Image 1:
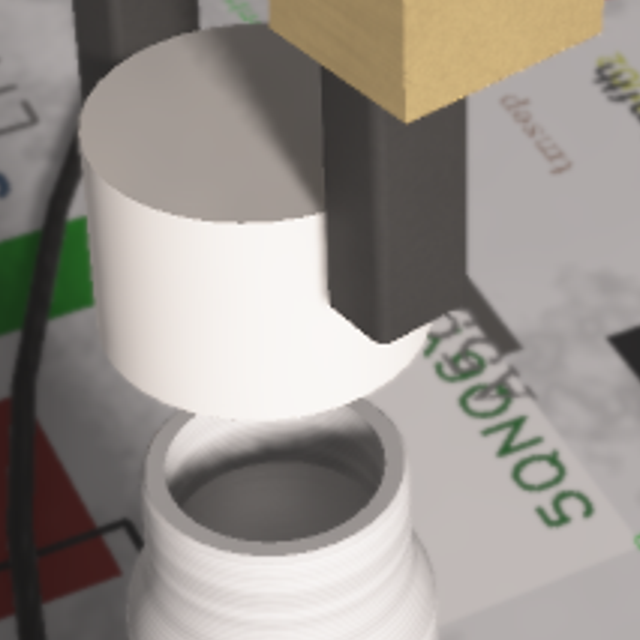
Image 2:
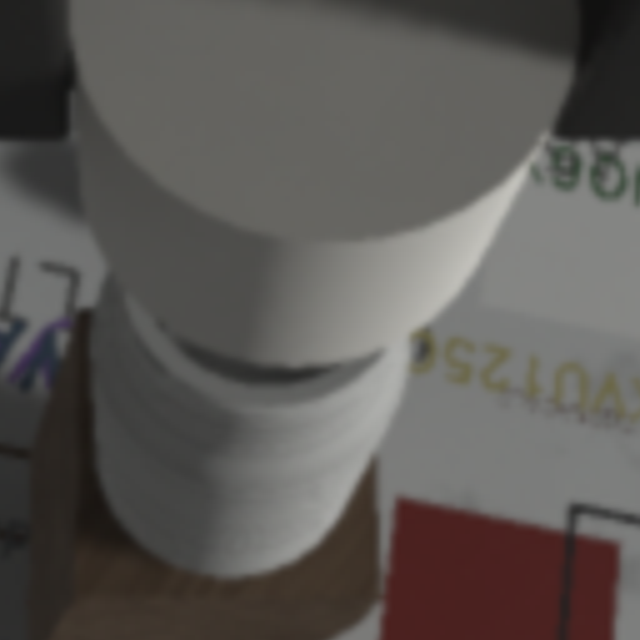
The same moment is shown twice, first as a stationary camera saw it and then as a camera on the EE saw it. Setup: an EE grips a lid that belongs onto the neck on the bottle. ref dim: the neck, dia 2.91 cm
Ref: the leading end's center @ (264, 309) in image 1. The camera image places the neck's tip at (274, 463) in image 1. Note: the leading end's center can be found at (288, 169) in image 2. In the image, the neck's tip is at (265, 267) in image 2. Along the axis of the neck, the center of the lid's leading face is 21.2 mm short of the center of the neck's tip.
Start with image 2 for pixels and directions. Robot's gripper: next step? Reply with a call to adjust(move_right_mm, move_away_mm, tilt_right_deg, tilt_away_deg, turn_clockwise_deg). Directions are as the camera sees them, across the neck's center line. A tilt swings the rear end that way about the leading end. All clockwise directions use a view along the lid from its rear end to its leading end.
adjust(-0.1, 0.2, 0, 0, 0)
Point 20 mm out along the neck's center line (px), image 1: (267, 317)
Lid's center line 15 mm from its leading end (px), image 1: (258, 192)
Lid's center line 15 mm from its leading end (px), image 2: (308, 75)
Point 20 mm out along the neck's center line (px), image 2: (286, 172)
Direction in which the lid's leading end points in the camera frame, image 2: [0.00, 0.28, 0.96]
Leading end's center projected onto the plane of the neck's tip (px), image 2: (265, 270)
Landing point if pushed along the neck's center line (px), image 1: (273, 464)
